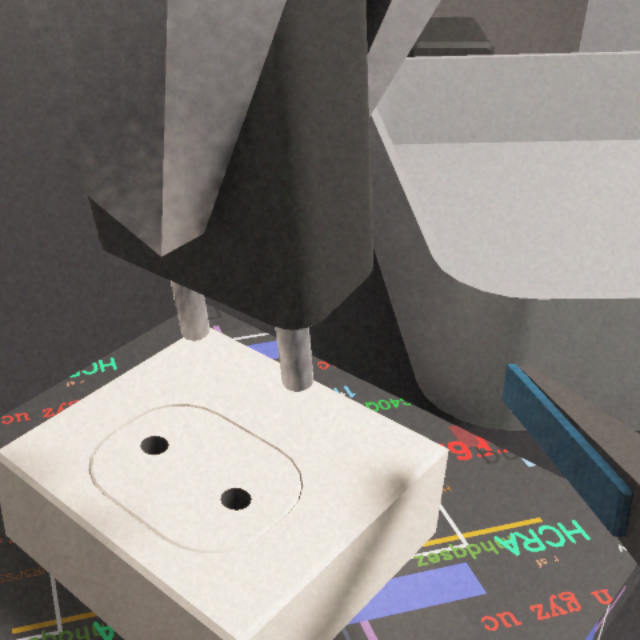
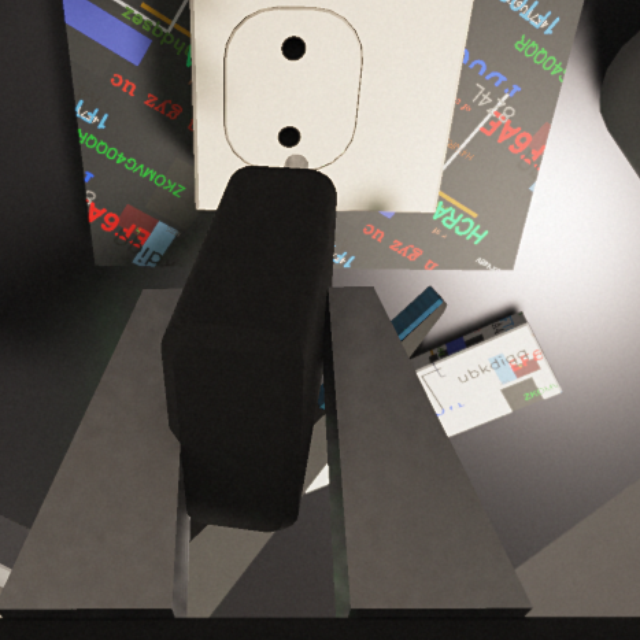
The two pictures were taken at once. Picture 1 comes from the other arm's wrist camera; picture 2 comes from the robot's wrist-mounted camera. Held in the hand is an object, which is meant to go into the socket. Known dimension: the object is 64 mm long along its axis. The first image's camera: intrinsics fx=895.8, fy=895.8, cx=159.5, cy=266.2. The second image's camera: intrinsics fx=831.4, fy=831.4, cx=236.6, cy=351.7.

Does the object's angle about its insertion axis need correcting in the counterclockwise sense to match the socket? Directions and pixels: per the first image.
No.
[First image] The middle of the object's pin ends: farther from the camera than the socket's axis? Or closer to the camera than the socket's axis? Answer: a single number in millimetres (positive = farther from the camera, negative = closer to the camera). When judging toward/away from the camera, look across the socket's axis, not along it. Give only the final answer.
-7.1
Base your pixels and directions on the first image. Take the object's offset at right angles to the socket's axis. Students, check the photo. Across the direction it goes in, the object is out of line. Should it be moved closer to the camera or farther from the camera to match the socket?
Farther
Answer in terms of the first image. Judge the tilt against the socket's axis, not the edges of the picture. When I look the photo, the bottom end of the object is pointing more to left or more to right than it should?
right
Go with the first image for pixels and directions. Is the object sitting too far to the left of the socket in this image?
No
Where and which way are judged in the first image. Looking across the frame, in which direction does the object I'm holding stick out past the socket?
To the right.
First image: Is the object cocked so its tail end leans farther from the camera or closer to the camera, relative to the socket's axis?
Closer
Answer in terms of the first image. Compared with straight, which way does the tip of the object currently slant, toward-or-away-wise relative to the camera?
Away from the camera
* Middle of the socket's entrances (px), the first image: (193,471)
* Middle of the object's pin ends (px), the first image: (244,357)
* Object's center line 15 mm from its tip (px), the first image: (232,276)
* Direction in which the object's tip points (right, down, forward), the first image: [0.17, 0.79, 0.60]
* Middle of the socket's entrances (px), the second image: (291,94)
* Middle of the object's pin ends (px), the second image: (296,209)
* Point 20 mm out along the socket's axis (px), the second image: (295,136)
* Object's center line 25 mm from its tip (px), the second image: (276,283)
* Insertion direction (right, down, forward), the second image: [0.01, -0.64, 0.77]
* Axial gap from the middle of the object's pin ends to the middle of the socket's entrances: 28.8 mm
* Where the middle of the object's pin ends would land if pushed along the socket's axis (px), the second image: (290,142)
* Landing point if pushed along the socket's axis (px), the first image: (243,501)
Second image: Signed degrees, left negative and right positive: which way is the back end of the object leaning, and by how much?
-10°
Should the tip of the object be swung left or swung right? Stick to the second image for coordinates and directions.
It should be swung left.
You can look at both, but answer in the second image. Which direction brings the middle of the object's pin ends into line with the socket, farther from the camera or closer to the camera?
Closer
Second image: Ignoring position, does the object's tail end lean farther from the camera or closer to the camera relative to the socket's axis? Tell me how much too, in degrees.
1° closer
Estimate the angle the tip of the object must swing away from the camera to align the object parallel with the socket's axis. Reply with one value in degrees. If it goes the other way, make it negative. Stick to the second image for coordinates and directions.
-1
